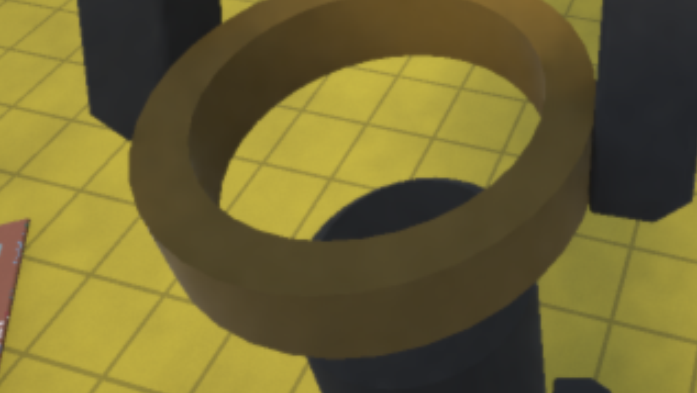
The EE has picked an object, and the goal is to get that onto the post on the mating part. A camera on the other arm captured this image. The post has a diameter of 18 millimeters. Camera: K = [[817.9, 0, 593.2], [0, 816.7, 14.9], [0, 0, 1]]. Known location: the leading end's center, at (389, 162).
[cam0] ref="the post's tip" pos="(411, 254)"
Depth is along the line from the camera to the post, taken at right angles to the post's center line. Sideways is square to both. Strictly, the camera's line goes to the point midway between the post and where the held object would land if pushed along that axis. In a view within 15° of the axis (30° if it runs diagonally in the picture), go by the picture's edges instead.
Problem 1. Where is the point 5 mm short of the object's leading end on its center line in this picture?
(375, 108)
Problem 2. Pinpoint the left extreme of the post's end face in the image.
(312, 284)
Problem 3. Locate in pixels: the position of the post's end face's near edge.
(430, 338)
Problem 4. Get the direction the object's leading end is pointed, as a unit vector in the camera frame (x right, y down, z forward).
[0.01, 0.78, 0.63]
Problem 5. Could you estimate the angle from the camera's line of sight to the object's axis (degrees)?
43°
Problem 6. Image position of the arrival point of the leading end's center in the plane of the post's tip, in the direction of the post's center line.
(411, 255)
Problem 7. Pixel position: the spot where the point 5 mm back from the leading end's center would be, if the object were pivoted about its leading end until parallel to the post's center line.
(376, 107)
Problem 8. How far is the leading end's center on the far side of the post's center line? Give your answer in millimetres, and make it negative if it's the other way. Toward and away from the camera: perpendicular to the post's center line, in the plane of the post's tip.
-0.1
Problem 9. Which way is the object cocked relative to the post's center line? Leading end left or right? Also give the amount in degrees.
right, 1°
